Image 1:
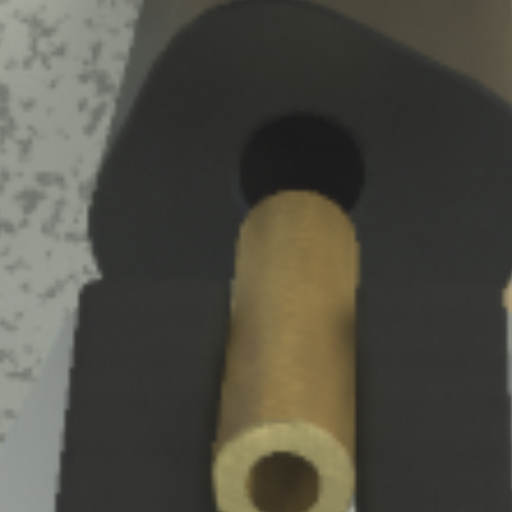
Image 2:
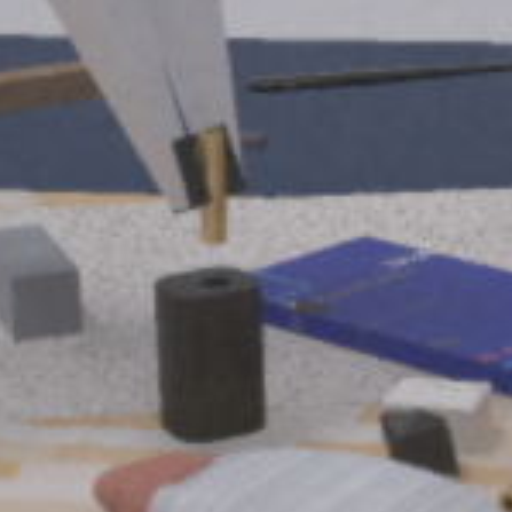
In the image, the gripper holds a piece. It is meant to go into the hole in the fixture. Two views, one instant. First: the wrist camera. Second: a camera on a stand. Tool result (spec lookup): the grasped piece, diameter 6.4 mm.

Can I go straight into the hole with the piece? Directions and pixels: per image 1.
Yes. It's lined up and straight, so push it straight in.
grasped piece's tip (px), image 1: (297, 246)
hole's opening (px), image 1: (301, 176)
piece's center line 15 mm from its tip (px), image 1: (290, 364)
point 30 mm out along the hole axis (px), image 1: (288, 405)
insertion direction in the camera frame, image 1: [0.00, -0.39, 0.92]
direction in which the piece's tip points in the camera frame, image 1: [0.00, -0.39, 0.92]
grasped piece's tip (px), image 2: (214, 241)
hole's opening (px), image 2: (216, 282)
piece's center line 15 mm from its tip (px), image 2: (212, 181)
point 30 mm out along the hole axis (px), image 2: (211, 163)
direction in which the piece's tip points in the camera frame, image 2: [0.03, 0.98, 0.21]
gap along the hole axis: 10.4 mm
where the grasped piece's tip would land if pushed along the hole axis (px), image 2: (216, 282)
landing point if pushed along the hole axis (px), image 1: (301, 176)
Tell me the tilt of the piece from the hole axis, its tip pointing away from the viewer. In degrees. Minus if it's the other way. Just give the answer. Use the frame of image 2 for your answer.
0
